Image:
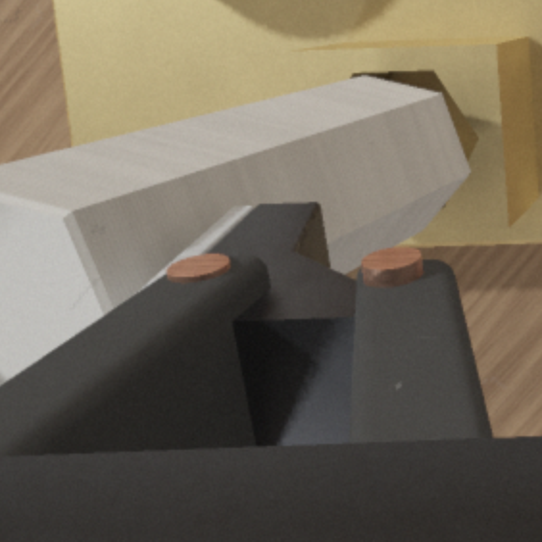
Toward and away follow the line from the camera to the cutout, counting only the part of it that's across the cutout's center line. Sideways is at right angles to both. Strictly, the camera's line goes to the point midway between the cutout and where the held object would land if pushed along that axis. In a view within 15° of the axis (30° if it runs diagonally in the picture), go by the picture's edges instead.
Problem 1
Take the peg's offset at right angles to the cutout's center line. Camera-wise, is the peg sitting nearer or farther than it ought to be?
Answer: nearer

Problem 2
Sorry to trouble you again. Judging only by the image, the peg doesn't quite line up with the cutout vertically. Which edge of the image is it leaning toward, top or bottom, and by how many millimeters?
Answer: Bottom, 1.4 mm

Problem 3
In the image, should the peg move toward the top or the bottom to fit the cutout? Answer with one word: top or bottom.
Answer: top

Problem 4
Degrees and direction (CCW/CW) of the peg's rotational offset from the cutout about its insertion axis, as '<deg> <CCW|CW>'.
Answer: 13.4 CW

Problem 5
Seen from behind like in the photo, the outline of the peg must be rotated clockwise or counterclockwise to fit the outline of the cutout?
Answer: counterclockwise

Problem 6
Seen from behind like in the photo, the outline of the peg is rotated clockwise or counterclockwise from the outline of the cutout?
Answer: clockwise

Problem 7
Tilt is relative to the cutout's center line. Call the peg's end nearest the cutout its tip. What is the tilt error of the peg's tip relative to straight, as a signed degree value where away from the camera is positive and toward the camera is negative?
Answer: -9.9°

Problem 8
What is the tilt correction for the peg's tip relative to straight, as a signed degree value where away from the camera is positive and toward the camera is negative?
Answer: +9.9°

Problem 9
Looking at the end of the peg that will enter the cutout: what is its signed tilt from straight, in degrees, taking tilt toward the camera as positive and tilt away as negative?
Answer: 9.9°
